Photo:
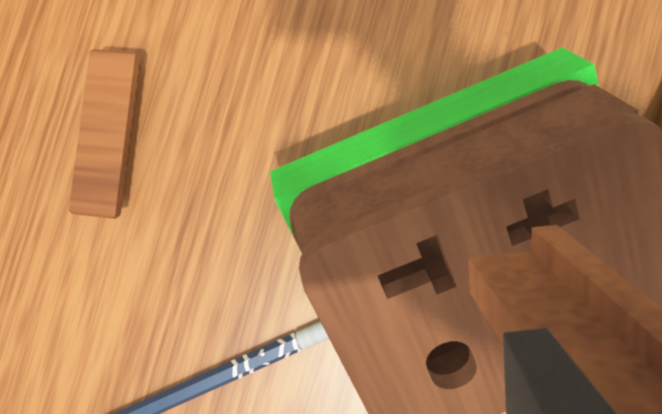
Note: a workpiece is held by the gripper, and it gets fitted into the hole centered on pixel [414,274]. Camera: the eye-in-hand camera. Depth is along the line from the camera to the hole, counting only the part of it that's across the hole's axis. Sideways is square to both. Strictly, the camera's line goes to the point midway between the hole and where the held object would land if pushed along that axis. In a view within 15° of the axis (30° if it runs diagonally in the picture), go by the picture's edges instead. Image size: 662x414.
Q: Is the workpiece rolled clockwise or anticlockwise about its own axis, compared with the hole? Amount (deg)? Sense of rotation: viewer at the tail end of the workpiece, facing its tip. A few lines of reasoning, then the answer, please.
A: Across its tip, its midline runs from [472, 272] to [549, 264]
Matched to the hole, that would run from [475, 283] to [547, 254]
So it's rolled about 17° clockwise
So: Clockwise, 17°
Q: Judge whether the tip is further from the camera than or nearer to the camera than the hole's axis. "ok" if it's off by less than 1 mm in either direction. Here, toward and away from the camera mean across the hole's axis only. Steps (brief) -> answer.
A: Tip at [511, 268], hole at [414, 274]
Gap along the axis ≈ 37.4 mm
Pushed straight in, it lands at [455, 191]
Its miss has a component of 54.1 px nearer to the camera
Scale that way ≈ 2.78 px/mm
Offset = 54.1 / 2.78 = 19.5 mm
So: Nearer
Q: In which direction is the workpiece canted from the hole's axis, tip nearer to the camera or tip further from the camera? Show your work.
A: If it were straight, the workpiece would be seen about 43° from end-on
It's seen about 31° from end-on
Its tail end leans 43 - 31 = 12° nearer to the camera, so its tip points further from the camera
So: Further
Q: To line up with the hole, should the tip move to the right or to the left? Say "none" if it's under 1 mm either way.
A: Left
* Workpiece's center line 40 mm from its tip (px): [597, 368]
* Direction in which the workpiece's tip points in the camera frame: [-0.01, -0.23, 0.97]
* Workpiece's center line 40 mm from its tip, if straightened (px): [611, 407]
